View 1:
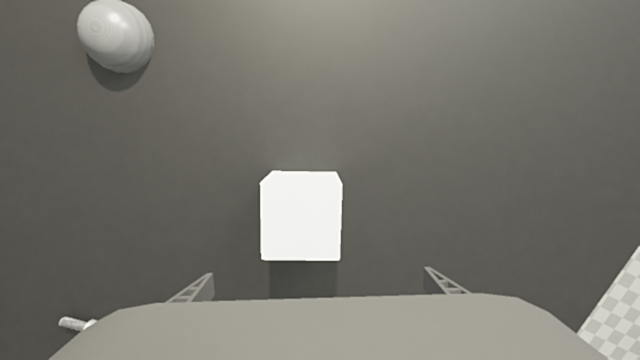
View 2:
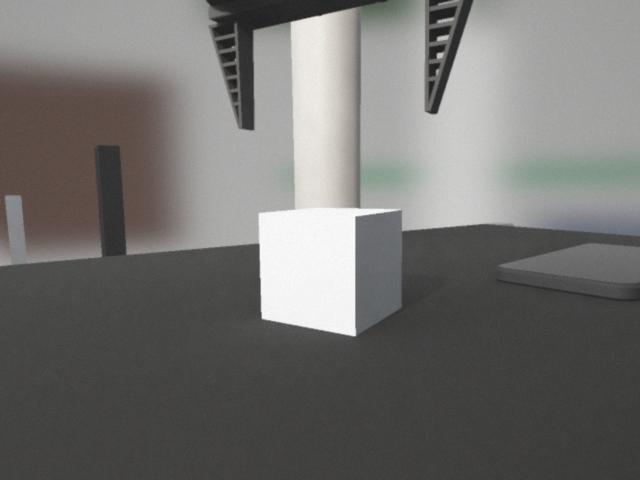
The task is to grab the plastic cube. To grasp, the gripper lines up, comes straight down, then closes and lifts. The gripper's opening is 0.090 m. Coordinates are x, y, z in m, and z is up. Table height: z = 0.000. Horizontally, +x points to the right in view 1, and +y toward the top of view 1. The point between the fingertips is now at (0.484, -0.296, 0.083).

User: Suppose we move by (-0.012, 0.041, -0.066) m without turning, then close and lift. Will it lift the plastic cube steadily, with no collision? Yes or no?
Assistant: No

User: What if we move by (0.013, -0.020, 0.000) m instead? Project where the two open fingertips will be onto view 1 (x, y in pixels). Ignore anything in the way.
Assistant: (246, 326) and (449, 319)

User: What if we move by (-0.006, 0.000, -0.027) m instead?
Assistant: (220, 257) and (392, 252)

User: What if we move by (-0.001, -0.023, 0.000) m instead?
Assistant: (214, 332) and (417, 325)
